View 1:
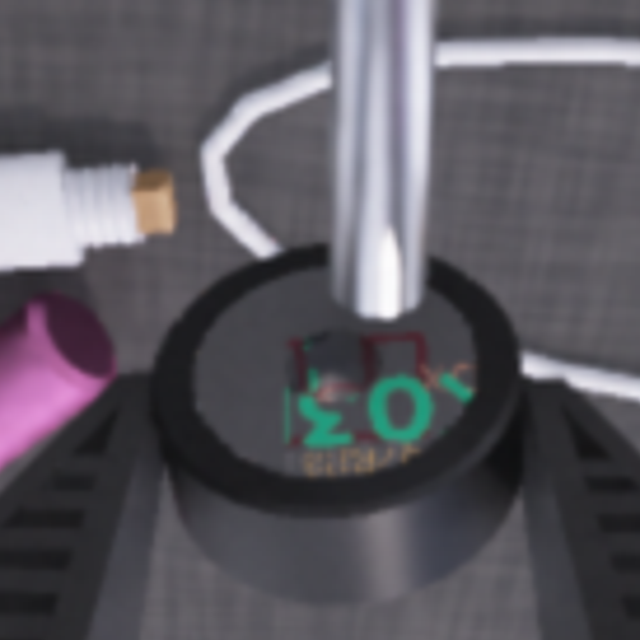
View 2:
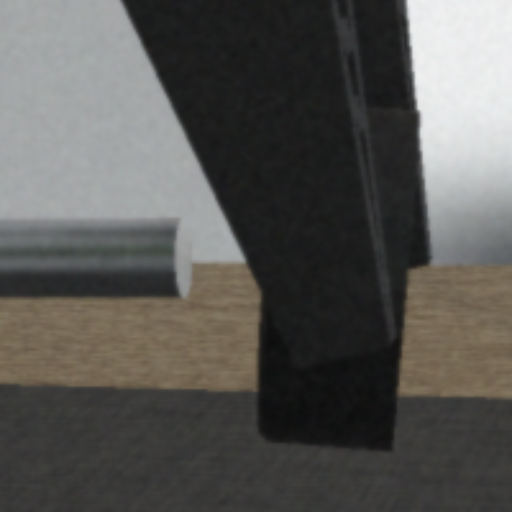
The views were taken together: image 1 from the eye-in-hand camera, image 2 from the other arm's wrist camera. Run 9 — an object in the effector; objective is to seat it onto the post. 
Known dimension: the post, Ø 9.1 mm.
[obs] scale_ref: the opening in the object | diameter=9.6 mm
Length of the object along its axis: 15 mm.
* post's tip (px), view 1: x=377, y=284
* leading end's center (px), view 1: x=333, y=364
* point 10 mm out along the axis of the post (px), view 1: x=375, y=364
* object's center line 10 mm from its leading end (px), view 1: x=342, y=429
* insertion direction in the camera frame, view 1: [0.00, -0.75, -0.66]
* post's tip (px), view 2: x=183, y=258
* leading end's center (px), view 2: x=272, y=273
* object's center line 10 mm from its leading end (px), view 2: x=362, y=280
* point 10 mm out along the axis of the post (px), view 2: x=270, y=257
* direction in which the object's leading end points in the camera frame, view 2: [-0.99, -0.08, 0.06]
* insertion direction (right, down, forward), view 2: [-0.98, -0.03, 0.18]
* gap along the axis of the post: 10.9 mm
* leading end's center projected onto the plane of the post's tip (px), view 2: x=176, y=274
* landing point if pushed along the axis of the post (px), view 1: x=333, y=277
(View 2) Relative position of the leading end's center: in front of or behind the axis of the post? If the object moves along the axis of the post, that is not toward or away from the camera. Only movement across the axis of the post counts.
in front
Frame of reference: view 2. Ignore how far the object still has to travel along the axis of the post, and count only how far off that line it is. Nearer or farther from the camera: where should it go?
farther
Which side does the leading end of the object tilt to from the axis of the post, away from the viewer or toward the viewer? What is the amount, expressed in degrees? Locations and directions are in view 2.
toward, 6°
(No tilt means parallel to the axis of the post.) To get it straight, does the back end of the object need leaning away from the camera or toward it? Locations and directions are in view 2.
Toward the camera
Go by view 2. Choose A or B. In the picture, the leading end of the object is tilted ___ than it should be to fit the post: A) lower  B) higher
B
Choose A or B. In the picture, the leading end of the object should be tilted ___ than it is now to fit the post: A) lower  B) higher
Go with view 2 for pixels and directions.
A
